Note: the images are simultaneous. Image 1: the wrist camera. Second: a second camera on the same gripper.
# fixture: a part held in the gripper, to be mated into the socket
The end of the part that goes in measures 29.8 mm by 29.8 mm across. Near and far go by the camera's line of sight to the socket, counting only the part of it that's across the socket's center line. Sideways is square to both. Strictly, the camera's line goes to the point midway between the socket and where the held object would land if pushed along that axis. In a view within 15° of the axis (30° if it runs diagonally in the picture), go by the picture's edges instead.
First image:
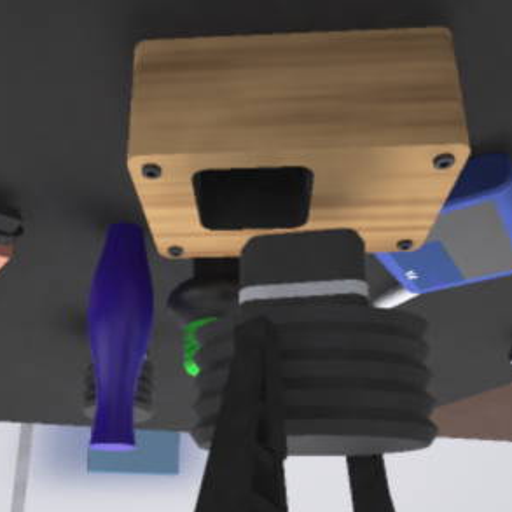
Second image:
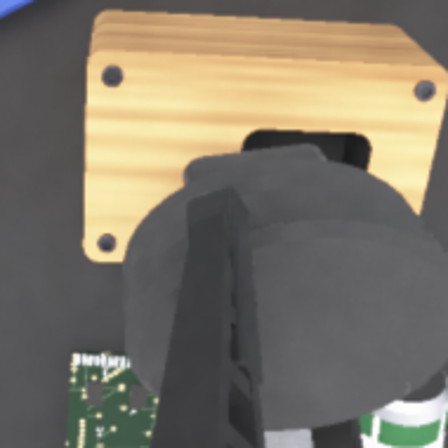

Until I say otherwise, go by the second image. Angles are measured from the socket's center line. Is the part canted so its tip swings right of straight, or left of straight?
Left
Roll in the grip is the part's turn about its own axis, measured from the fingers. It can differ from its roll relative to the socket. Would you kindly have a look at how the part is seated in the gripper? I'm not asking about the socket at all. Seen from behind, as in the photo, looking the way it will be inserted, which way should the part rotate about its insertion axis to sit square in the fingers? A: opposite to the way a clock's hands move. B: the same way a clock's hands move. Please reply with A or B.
A
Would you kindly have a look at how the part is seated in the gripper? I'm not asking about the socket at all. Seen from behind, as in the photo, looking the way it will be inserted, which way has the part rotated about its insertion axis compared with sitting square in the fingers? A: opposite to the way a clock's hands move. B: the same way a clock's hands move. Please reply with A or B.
B
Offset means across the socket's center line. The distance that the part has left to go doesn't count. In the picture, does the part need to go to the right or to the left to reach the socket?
It needs to go to the right.
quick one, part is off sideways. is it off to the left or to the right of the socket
to the left
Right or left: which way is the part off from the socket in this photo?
It's off to the left.
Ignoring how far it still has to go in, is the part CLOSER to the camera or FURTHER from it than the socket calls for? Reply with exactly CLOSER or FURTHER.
CLOSER
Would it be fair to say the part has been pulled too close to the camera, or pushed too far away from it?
pulled
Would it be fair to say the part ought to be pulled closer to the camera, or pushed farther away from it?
pushed
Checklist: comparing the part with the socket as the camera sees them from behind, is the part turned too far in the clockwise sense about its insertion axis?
No
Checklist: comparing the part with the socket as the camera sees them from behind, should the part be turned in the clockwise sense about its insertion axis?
Yes
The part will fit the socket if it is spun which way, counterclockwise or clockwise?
clockwise
